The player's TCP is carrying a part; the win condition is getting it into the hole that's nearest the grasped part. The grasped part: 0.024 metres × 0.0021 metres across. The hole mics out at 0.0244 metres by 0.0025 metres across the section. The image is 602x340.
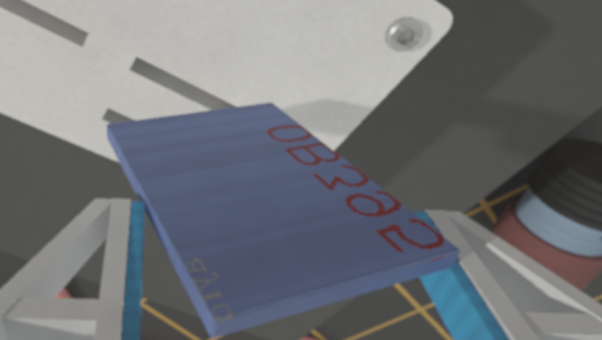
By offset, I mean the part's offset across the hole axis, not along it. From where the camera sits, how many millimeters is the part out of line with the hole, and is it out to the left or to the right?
1.8 mm, to the left
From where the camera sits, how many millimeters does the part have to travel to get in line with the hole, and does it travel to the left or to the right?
1.8 mm, to the right
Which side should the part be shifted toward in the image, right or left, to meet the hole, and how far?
Right, 1.8 mm
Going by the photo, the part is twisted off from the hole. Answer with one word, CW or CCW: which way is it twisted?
CCW
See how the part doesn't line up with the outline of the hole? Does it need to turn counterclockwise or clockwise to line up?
clockwise
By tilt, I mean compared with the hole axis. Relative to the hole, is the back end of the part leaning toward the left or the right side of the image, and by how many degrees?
Toward the right side, 20 degrees
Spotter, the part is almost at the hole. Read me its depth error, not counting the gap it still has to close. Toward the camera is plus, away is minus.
+2.8 mm
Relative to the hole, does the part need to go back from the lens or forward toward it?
Back from the lens, 2.8 mm.
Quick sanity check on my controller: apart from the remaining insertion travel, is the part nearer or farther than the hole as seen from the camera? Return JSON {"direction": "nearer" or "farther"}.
{"direction": "nearer"}
